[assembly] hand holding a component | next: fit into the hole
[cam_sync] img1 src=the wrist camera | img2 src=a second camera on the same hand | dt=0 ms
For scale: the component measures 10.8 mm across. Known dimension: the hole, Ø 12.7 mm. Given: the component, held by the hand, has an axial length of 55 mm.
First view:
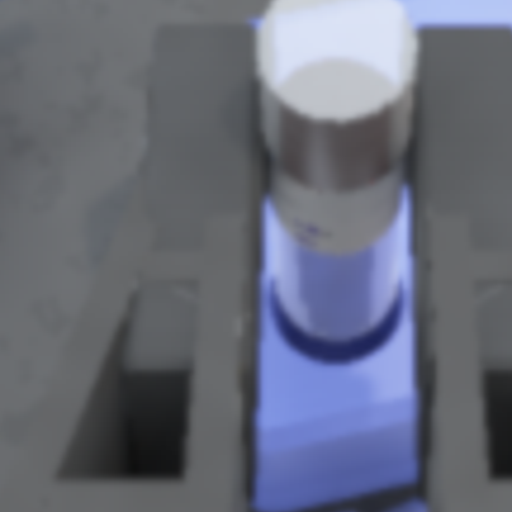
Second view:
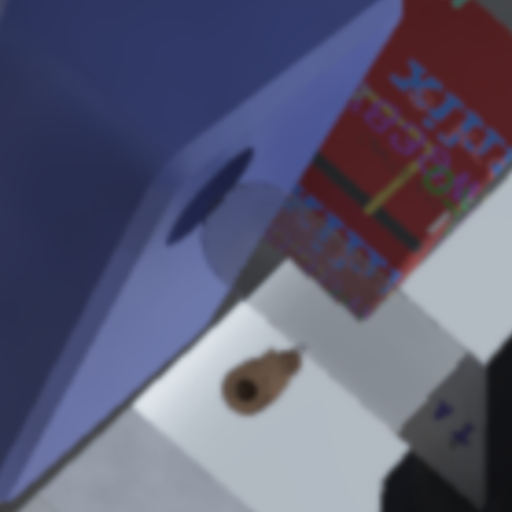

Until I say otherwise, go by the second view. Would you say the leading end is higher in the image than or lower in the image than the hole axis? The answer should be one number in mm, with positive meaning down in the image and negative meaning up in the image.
0.0
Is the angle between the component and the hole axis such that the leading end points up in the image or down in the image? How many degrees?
0°
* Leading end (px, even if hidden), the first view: [336, 296]
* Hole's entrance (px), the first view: [336, 298]
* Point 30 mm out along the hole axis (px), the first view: [336, 183]
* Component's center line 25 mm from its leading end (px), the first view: [336, 202]
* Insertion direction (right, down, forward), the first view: [0.00, 0.41, 0.91]
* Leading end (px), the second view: [216, 201]
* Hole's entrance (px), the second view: [210, 197]
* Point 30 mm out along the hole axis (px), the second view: [444, 403]
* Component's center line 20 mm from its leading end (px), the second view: [372, 339]
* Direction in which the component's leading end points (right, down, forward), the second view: [-0.75, -0.66, -0.04]
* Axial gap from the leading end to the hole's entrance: 0.7 mm
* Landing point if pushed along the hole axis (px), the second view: [210, 197]
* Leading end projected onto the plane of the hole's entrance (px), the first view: [336, 298]
